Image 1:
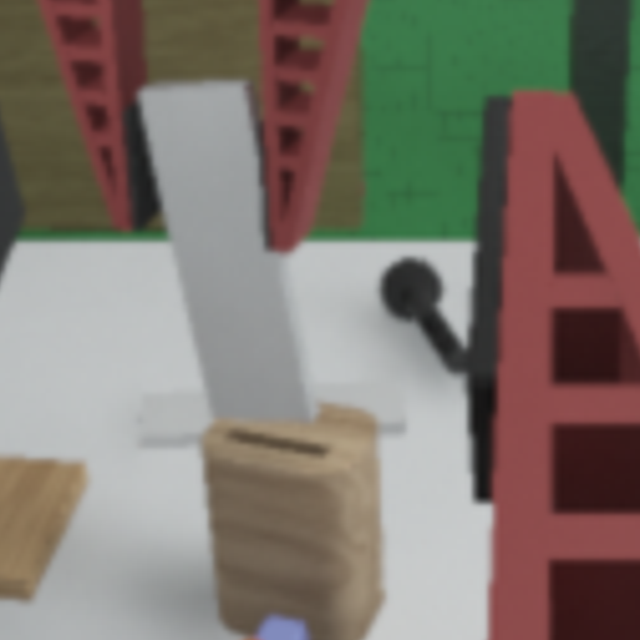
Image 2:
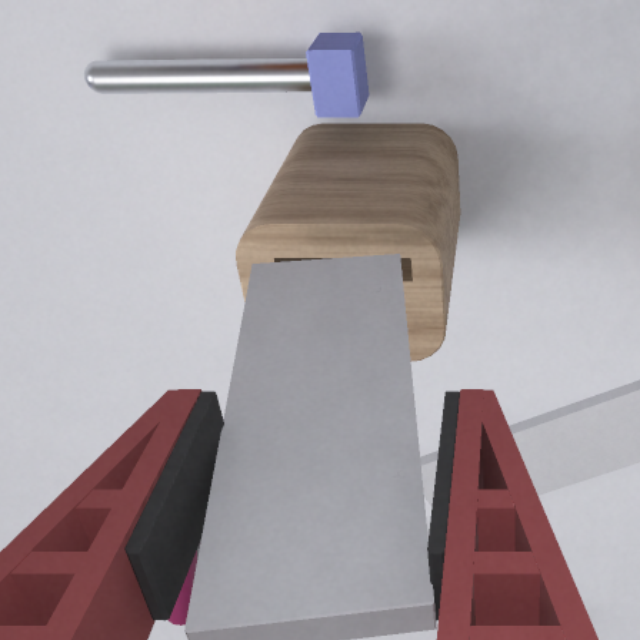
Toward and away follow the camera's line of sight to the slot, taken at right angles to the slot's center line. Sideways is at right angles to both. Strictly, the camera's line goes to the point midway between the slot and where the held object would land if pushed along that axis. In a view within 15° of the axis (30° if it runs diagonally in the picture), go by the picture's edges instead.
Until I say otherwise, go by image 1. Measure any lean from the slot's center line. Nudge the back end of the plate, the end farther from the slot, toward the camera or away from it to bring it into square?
Toward the camera
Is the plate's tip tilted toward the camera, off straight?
Yes.
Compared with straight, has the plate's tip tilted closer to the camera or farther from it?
Closer to the camera.
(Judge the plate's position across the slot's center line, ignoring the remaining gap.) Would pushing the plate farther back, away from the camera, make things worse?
No
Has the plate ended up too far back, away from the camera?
No
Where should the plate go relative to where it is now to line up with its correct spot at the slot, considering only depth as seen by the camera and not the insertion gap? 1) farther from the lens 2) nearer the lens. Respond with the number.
1
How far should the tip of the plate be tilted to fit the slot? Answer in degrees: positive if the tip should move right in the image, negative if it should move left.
-8°
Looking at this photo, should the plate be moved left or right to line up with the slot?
It should be moved right.
